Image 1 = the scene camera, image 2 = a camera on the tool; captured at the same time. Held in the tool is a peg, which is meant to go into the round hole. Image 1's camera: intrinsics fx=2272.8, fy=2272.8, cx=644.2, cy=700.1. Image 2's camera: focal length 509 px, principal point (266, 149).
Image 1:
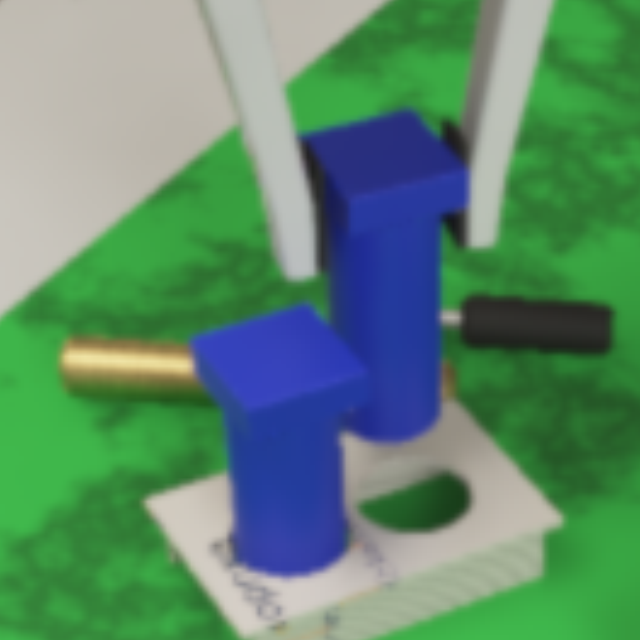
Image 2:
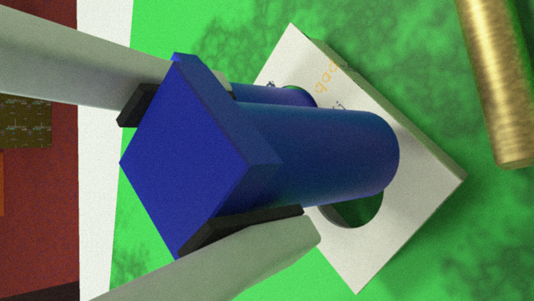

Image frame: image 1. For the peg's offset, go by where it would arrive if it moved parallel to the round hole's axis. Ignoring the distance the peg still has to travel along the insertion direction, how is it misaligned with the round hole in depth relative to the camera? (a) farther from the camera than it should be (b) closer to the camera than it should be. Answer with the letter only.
a
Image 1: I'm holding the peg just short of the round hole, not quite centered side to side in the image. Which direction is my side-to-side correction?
Rightward.
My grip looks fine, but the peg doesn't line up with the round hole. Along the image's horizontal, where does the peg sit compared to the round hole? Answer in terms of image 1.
To the left of it.
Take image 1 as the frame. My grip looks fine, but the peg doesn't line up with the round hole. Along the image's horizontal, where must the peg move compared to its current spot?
To the right of it.
